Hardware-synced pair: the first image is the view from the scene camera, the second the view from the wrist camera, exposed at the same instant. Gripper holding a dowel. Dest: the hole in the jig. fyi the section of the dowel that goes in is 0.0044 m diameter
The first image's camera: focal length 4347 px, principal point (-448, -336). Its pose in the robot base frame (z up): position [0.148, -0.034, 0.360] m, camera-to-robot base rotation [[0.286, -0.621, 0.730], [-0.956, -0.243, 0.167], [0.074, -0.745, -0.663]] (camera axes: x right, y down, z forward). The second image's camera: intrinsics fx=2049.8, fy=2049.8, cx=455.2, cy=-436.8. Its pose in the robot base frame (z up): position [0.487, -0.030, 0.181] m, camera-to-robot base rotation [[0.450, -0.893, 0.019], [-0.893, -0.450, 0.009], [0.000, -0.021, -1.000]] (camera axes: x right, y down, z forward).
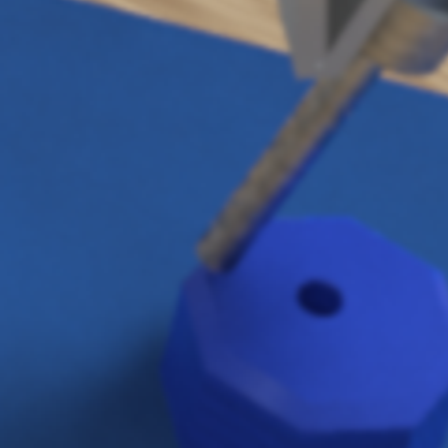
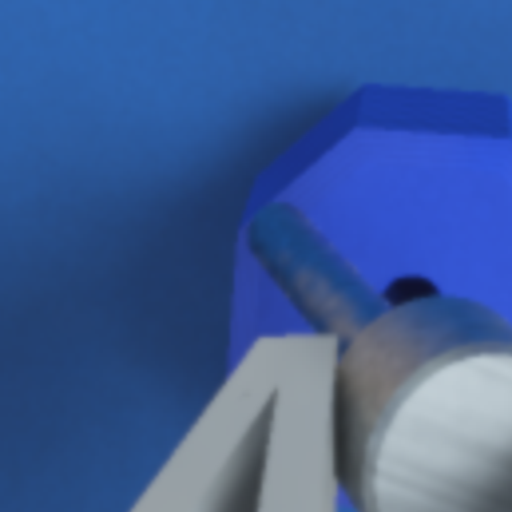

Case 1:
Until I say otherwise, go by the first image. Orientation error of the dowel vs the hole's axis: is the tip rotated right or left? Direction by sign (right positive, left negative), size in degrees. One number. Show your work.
Tip at (215, 256)
30 mm back along its center line: (368, 51)
If it were straight, that would be at (271, 47)
The difference has a component of 94.7 px right
At about 10.82 px/mm, that's 94.7 / 10.82 = 8.8 mm
Its back end leans asin(8.8 / 30) = 17° that way, so its tip points left
So: -17
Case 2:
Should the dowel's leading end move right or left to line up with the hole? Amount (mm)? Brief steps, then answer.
Tip at (215, 256), hole at (319, 297)
Gap along the axis ≈ 0.9 mm
Pushed straight in, it lands at (213, 262)
Its miss has a component of 111.8 px left
Scale that way ≈ 10.37 px/mm
Offset = 111.8 / 10.37 = 10.8 mm
So: Right, 10.8 mm
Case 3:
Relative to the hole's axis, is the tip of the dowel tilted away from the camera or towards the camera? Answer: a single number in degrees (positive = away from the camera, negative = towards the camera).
-10
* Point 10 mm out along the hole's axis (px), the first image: (339, 230)
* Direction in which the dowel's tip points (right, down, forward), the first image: [-0.40, 0.72, 0.57]
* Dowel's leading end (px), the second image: (278, 234)
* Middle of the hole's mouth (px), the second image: (411, 310)
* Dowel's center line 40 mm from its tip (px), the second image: (474, 459)
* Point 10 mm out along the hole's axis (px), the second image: (407, 362)
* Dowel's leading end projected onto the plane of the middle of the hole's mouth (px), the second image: (279, 230)
